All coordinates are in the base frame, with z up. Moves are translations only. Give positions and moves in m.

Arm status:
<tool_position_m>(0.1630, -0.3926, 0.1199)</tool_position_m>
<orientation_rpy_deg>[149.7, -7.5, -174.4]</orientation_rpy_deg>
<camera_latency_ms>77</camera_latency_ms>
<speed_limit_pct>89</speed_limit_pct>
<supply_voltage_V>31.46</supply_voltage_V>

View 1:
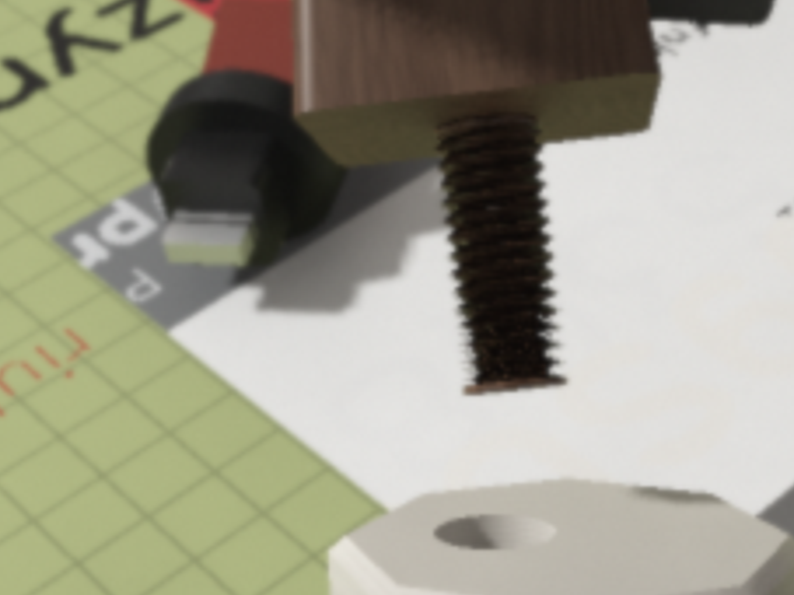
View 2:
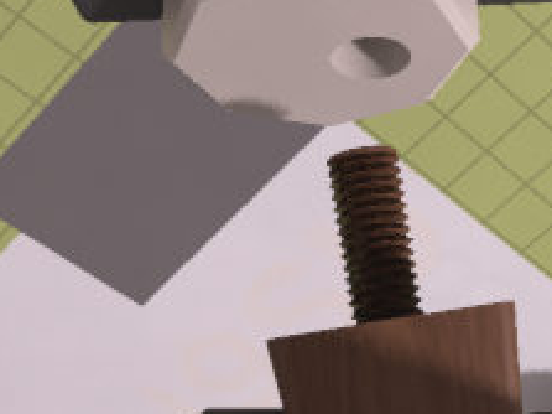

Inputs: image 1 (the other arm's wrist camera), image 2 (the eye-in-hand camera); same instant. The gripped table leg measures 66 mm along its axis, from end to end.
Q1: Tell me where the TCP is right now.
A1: (0.1630, -0.3926, 0.1199)
